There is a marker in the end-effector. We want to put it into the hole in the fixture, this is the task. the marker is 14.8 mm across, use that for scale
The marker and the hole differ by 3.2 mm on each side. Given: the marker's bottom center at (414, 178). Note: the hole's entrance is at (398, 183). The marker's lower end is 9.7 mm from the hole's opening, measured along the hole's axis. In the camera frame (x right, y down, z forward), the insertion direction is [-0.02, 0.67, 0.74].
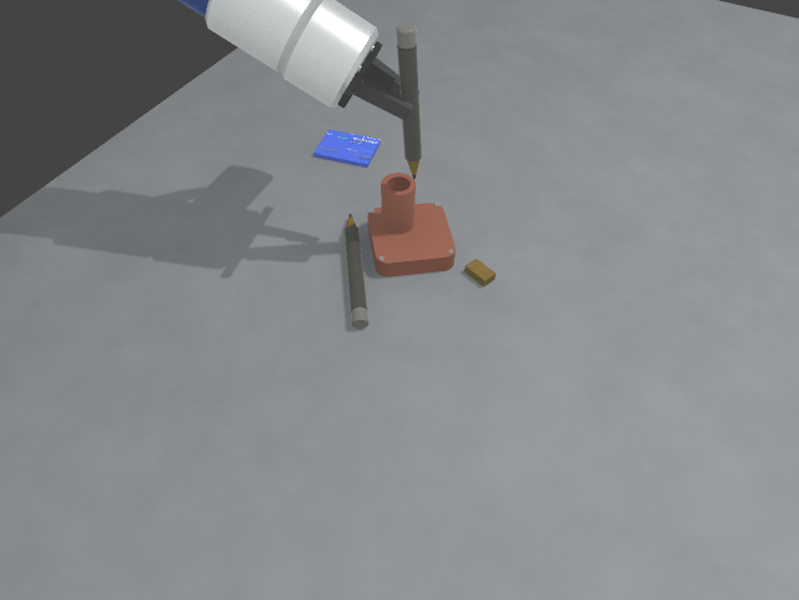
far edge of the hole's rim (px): (398, 175)
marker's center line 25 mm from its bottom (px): (413, 156)
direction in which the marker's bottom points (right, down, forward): [0.06, 0.66, 0.75]
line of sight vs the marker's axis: 51 deg
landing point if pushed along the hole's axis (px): (414, 187)

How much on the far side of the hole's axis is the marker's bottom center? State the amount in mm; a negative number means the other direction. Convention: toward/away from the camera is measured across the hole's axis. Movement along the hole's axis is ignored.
-5.3

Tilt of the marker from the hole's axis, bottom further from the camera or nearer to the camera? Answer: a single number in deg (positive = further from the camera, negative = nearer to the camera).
+1

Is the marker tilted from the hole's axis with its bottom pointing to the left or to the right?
right
